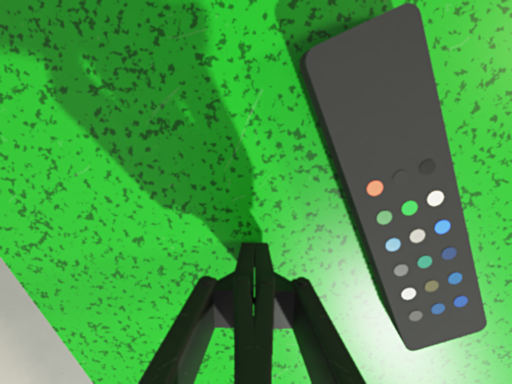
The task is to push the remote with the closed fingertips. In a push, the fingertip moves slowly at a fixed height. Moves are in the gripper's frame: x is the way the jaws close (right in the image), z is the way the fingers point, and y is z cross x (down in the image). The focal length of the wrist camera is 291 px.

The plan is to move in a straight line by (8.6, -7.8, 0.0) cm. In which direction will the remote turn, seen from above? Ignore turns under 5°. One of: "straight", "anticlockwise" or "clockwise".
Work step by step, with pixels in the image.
The push goes from (254, 258) to (443, 116).
In the image, it goes mostly right.
The center of mass is at (402, 207). Projected to the push's height, it's at (398, 203).
The push's line passes above the center of mass.
Pushing right, above the center of mass, turns it clockwise.
Answer: clockwise

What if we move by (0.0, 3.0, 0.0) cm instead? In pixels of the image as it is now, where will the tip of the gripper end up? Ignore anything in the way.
(253, 302)

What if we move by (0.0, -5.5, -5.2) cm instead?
(255, 203)

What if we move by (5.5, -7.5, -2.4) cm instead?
(397, 129)

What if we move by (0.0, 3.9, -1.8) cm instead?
(253, 338)

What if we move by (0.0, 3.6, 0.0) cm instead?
(253, 310)
